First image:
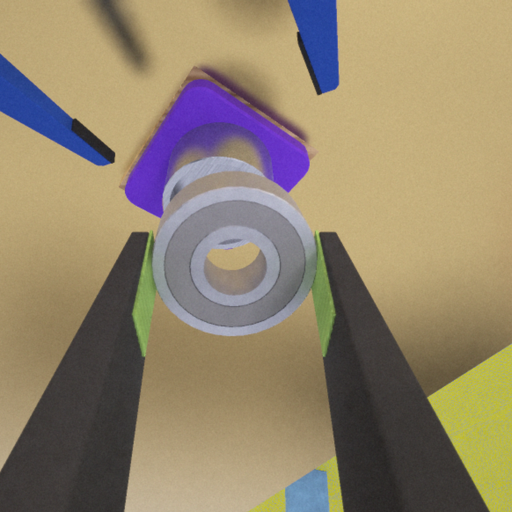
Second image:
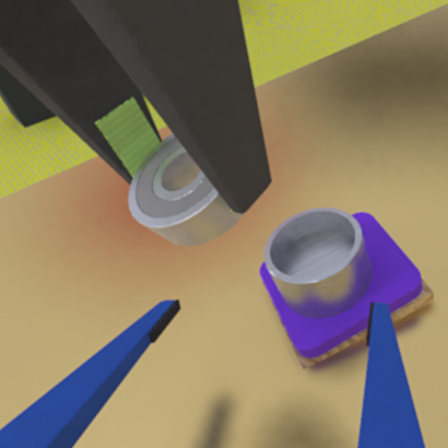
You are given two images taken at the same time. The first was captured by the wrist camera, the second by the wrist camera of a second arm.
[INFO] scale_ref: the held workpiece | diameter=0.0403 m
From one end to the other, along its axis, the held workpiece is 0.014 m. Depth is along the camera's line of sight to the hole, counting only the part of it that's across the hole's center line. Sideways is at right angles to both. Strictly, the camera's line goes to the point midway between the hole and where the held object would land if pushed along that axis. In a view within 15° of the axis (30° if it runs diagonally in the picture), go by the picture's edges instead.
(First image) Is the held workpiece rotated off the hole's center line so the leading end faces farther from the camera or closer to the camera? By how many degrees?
Farther, 17 deg
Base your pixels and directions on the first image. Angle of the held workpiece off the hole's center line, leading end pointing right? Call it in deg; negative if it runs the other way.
-3
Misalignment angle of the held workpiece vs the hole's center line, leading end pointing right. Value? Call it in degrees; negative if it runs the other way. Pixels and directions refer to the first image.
-3
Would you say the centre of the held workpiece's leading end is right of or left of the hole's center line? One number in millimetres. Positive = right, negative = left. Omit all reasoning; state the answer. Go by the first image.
4.5
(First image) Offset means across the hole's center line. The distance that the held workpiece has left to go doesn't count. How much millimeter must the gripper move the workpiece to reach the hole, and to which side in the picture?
4.5 mm to the left
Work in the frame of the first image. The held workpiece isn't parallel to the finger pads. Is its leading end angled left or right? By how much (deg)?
Left, 3 deg
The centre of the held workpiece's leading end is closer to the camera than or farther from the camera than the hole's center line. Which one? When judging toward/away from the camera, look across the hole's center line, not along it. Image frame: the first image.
Closer
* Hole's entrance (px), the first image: (219, 207)
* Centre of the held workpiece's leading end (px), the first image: (232, 244)
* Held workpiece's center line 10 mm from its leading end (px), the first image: (234, 261)
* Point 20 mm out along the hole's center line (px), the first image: (218, 239)
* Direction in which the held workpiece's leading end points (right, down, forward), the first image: [-0.06, -0.45, 0.89]
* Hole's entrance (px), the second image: (312, 242)
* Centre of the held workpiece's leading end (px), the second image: (208, 192)
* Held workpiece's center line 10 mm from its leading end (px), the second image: (189, 177)
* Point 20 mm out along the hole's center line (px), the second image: (300, 212)
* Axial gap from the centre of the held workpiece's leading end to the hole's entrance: 58.2 mm
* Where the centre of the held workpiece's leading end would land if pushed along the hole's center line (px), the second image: (264, 291)
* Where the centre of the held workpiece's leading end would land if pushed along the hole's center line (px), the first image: (232, 138)
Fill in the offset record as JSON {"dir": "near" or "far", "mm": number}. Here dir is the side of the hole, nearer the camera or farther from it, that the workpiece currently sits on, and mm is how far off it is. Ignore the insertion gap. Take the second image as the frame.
{"dir": "near", "mm": 14.5}
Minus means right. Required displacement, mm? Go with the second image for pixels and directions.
-27.9 mm
